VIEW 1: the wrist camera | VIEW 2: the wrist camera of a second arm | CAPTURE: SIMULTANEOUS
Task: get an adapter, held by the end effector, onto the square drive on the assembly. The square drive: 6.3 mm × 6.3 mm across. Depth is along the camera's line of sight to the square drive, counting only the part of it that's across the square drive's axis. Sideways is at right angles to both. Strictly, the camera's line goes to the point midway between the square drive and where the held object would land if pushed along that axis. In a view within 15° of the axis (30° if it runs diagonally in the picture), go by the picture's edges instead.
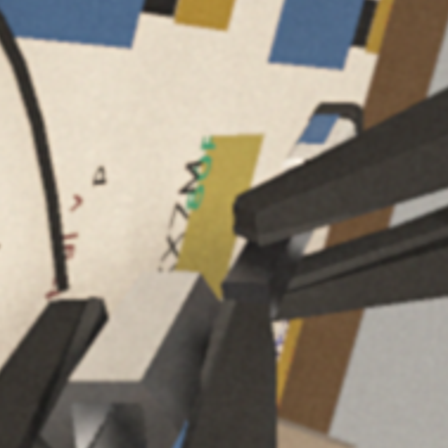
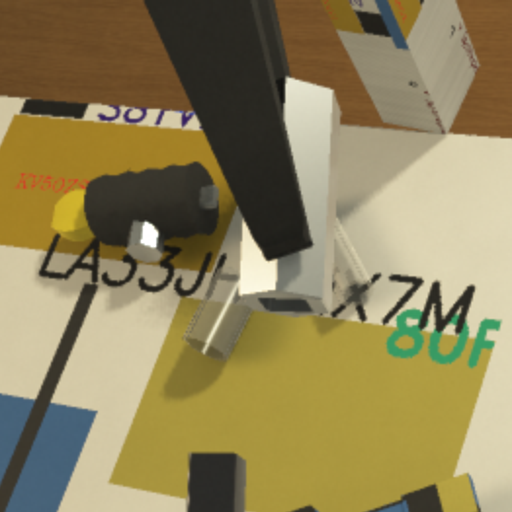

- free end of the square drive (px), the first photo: [245, 304]
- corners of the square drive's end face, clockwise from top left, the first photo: [220, 281], [268, 282], [271, 326], [223, 325]
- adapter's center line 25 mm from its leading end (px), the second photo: [294, 131]

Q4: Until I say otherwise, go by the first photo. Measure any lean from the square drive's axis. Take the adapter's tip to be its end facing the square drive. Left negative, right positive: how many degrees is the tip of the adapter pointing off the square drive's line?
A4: -2°

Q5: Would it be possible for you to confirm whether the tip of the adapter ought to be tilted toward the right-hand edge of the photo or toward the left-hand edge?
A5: It ought to be tilted toward the right-hand edge.

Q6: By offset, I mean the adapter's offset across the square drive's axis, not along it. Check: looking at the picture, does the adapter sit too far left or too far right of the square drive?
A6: Too far left

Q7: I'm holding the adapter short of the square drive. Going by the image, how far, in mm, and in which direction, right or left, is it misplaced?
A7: 6.6 mm, left
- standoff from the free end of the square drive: 22.4 mm

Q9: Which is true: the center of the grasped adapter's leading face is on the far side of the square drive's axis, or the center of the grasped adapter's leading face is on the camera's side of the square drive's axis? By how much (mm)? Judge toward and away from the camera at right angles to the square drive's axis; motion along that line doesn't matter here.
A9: camera's side, 5.1 mm

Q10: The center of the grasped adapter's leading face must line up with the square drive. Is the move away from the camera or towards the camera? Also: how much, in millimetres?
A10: away, 5.1 mm
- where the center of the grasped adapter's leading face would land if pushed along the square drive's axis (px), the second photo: [280, 462]
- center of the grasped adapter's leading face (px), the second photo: [286, 305]
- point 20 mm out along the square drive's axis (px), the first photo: [211, 369]
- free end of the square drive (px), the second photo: [218, 457]
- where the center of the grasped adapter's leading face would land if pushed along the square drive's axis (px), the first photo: [218, 249]
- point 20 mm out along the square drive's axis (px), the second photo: [224, 314]
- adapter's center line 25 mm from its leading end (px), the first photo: [122, 412]
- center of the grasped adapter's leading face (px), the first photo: [175, 317]

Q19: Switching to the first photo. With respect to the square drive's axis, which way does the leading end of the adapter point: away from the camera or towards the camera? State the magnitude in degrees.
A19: away, 3 degrees

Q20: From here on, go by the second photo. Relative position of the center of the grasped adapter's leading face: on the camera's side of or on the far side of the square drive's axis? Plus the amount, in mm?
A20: far side, 1.1 mm

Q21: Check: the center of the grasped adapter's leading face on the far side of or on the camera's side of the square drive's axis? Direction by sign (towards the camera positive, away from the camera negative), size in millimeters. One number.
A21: -1.1
